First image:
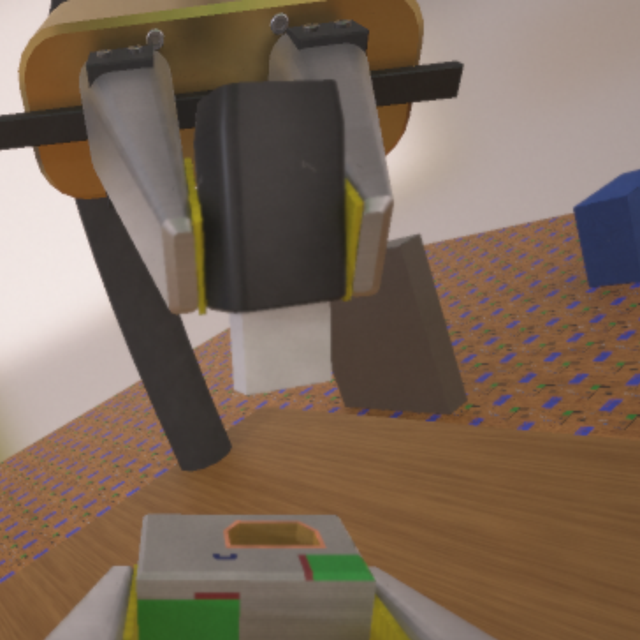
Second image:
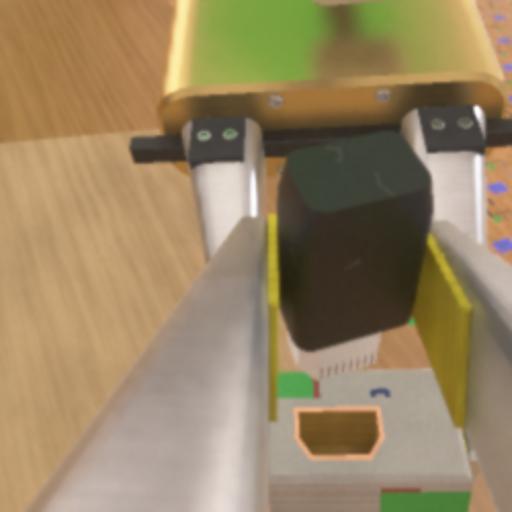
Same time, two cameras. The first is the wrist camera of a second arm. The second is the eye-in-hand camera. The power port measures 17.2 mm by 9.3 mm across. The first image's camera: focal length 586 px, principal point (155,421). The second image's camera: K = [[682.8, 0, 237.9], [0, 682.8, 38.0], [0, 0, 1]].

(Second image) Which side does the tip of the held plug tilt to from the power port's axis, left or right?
left
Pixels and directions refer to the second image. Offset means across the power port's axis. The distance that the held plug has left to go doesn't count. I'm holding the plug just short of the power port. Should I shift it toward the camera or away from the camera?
I should shift it away from the camera.
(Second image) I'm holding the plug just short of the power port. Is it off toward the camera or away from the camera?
It's off toward the camera.
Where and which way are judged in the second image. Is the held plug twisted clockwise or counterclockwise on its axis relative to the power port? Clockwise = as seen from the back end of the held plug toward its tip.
counterclockwise
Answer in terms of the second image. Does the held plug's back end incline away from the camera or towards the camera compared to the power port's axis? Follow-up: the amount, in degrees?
1.2° towards
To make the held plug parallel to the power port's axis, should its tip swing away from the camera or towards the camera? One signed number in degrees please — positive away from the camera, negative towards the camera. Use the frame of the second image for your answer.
-1.2
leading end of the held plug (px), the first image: (277,384)
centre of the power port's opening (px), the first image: (271,533)
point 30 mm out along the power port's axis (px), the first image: (279,386)
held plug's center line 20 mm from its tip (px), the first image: (273,272)
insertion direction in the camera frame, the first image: [0.01, 0.95, 0.31]
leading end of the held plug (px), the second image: (336,351)
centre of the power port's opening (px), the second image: (338,432)
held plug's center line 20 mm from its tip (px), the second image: (344,285)
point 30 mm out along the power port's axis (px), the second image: (335,348)
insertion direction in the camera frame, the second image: [0.10, 0.84, 0.53]
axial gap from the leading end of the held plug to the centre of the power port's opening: 30.2 mm
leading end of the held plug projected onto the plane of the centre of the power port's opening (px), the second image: (339,436)
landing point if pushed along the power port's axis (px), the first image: (270,532)
